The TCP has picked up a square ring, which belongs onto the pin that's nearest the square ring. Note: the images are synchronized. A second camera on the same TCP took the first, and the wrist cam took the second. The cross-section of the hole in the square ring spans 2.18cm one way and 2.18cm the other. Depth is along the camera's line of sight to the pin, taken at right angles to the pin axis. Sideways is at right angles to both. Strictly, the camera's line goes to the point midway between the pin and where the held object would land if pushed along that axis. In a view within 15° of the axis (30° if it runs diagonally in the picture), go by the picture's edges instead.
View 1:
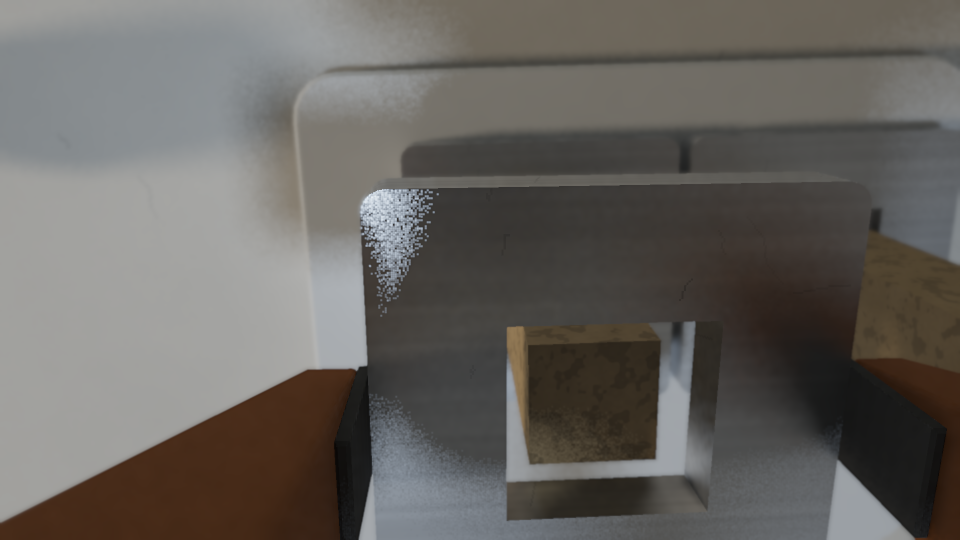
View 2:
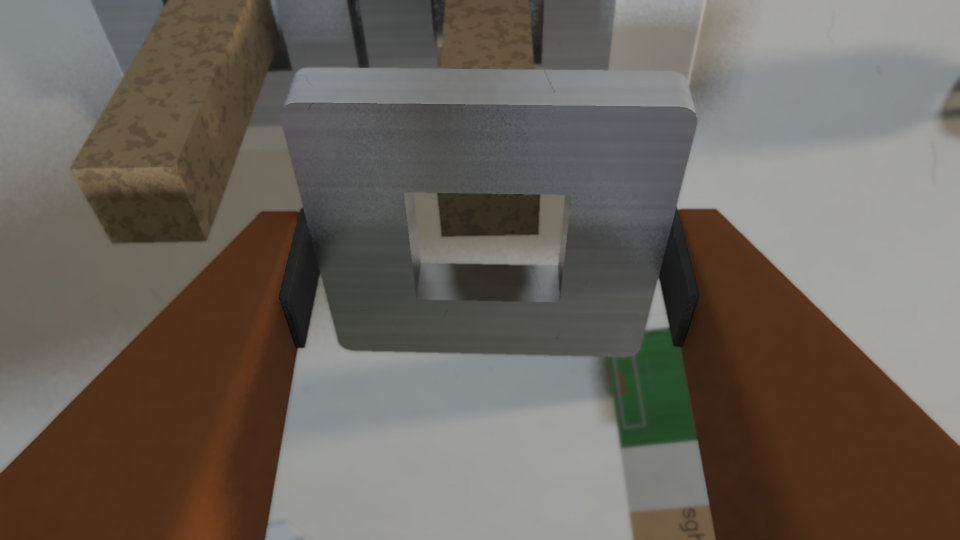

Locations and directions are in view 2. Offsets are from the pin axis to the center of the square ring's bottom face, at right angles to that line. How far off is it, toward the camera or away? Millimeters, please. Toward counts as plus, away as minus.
-1.9 mm
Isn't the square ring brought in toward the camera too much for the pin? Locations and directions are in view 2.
No
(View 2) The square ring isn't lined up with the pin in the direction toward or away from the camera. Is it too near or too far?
Too far
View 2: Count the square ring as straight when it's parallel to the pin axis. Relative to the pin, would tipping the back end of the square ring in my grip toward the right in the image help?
Yes
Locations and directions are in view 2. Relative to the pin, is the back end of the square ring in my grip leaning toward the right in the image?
No
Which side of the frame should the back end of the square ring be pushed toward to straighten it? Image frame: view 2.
Right
